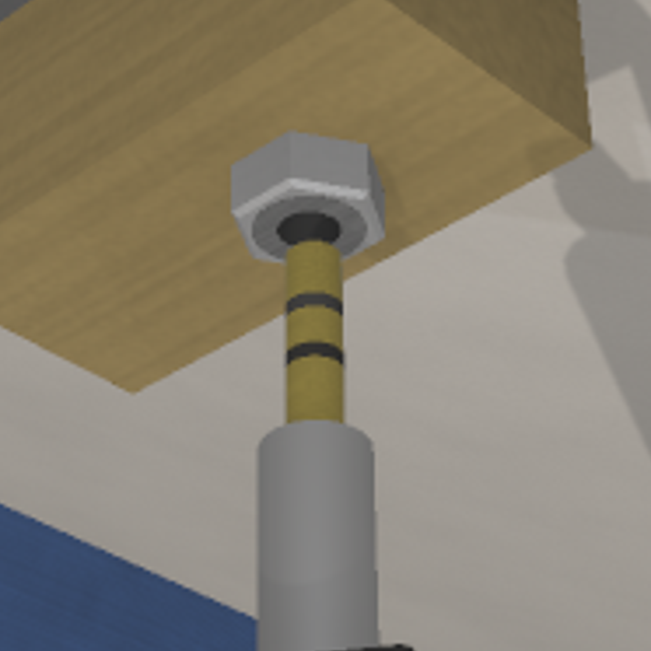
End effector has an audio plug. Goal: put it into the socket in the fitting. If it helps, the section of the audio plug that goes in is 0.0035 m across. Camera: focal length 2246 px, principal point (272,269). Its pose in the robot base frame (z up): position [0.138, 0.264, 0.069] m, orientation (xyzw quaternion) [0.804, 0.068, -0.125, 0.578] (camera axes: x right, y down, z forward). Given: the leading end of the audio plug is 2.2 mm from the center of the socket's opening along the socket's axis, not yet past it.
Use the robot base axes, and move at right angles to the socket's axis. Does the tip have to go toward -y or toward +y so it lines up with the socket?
-y
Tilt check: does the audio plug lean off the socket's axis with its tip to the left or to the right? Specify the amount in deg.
0.0 degrees
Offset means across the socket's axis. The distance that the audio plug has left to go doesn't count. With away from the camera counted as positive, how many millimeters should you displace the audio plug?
0.9 mm
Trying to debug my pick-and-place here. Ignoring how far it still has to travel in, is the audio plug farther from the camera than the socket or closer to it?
Closer
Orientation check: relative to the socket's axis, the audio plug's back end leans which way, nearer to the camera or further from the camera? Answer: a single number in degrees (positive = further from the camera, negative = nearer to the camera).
0.0
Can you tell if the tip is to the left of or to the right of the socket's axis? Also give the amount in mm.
right, 0.2 mm
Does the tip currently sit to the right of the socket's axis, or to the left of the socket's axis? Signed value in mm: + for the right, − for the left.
0.2
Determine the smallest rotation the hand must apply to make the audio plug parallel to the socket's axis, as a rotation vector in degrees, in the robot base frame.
[0, 0, 0]
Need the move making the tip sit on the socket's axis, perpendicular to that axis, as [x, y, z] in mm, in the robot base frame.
[-0.2, -0.9, 0.3]
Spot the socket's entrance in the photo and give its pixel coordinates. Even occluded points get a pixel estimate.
(309,230)
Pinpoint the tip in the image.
(313,251)
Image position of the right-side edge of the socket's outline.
(341,229)
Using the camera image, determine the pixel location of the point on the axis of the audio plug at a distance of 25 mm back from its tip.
(317,623)
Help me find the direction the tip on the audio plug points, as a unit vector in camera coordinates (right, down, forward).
[0.00, -0.82, 0.57]
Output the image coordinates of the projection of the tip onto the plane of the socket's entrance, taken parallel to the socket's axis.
(312,221)
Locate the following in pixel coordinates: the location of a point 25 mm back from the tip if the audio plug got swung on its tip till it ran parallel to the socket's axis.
(317,623)
